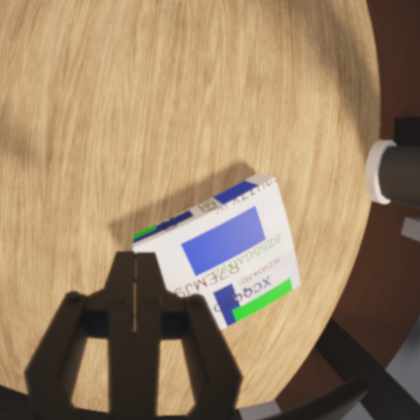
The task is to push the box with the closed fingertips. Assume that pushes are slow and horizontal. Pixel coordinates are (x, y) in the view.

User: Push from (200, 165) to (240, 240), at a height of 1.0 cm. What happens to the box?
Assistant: It slides, and turns clockwise by about 25° (seen from above).
